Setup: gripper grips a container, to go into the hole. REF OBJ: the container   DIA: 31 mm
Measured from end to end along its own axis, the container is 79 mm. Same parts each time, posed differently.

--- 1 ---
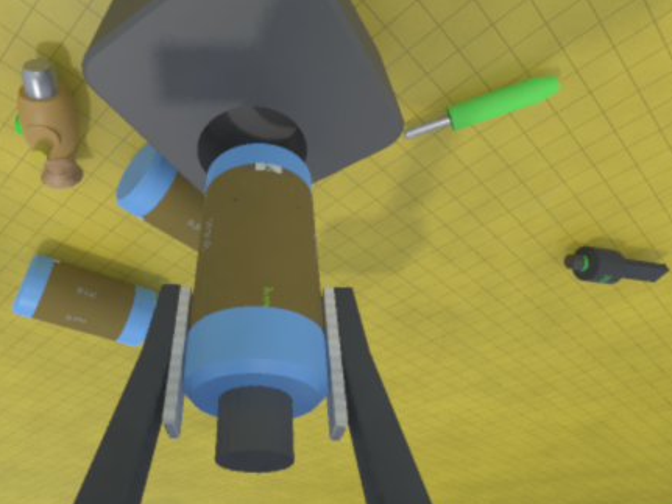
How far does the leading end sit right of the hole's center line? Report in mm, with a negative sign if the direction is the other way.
2.1
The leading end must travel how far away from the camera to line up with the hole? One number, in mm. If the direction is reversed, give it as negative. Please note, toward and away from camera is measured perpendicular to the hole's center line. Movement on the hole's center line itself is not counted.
0.0

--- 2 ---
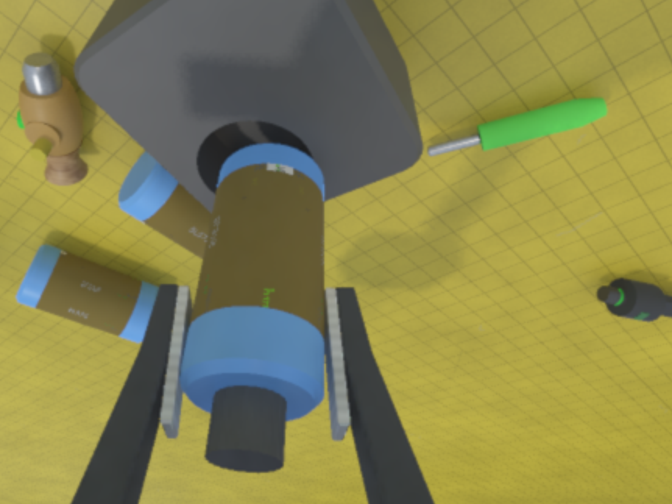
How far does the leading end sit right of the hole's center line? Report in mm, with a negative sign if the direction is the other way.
5.3
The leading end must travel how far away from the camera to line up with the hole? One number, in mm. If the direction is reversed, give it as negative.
-3.1

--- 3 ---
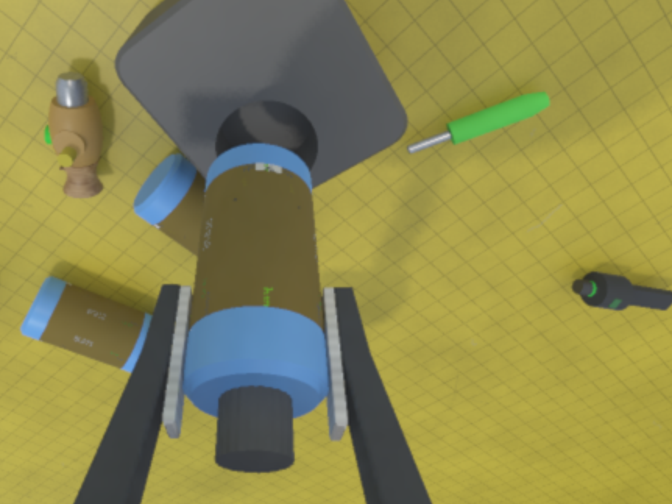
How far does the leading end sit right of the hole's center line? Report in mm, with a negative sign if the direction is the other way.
-2.5
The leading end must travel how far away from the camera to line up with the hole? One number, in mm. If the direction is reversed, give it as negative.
2.0

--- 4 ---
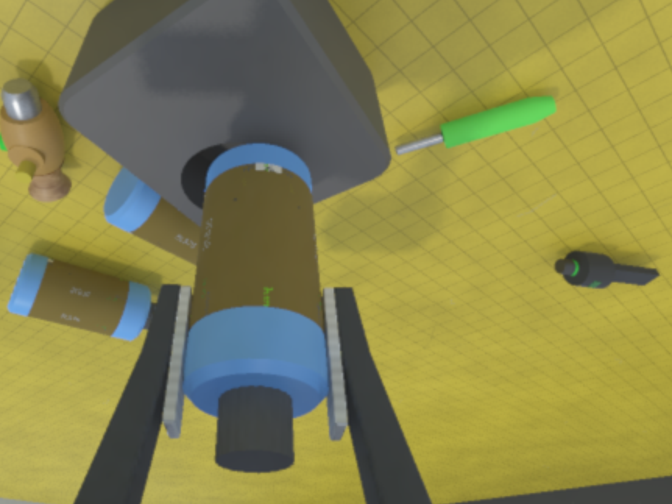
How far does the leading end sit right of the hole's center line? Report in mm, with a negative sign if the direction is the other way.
6.8
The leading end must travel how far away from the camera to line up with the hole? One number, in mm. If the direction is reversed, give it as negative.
6.1

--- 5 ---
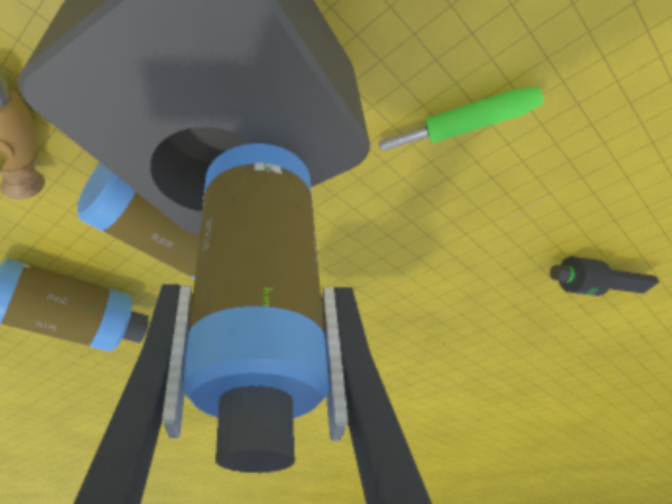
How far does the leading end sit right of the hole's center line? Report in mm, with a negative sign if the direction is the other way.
14.8
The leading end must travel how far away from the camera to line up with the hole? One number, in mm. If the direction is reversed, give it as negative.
-0.2
